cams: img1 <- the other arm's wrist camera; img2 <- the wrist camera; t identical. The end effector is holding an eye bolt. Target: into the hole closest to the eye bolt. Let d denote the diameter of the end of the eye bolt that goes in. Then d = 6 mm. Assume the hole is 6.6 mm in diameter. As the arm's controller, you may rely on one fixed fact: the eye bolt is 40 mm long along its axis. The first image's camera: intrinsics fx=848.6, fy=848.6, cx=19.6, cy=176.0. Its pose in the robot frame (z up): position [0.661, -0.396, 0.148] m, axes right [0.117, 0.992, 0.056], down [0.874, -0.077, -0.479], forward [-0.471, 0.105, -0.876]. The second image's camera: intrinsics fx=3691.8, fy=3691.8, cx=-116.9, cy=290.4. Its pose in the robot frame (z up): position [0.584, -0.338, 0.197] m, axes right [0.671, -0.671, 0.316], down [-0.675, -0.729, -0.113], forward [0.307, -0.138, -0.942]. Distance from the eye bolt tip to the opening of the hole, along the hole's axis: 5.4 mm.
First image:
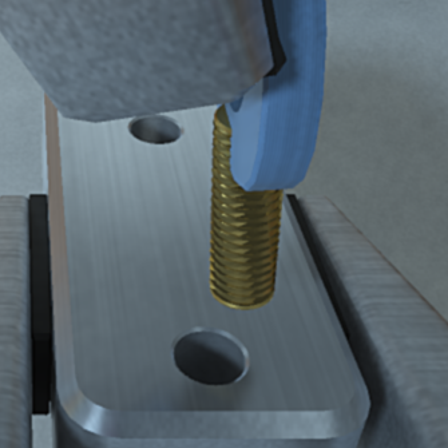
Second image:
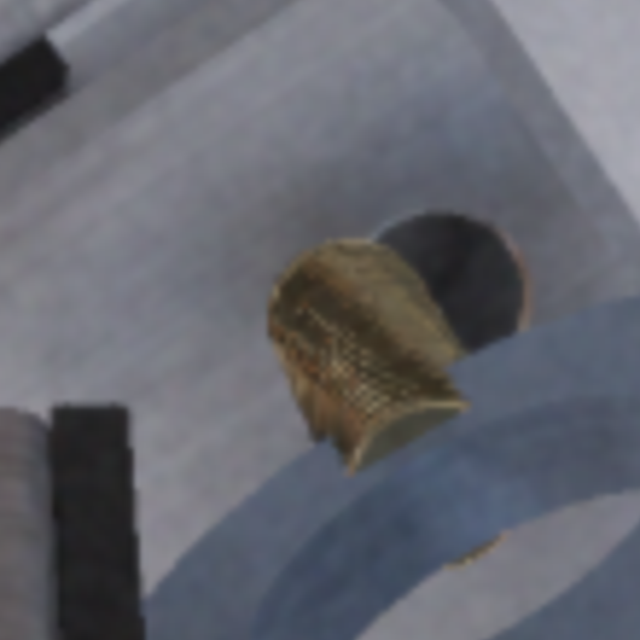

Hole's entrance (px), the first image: (209, 355)
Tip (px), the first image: (241, 289)
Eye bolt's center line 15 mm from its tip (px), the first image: (248, 153)
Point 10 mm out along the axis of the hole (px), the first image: (225, 275)
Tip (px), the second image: (345, 313)
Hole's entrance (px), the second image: (437, 299)
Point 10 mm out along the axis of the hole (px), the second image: (479, 353)
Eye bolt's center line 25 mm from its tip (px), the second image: (474, 559)
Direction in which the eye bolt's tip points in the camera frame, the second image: [-0.03, -0.29, 0.96]
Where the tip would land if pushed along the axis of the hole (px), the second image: (328, 286)
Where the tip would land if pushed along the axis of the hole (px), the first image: (233, 330)
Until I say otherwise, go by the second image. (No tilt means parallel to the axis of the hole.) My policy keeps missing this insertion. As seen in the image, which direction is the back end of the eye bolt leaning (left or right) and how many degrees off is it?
Right, 2.1 degrees
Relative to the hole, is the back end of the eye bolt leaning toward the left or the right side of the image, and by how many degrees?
Toward the right side, 2.1 degrees
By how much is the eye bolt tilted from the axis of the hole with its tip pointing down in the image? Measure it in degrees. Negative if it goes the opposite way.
-6.1
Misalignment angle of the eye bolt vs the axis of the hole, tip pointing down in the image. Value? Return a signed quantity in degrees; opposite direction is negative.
-6.1
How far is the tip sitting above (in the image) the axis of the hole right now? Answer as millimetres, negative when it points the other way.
1
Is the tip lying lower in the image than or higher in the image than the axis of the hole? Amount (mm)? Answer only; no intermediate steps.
Higher, 1 mm
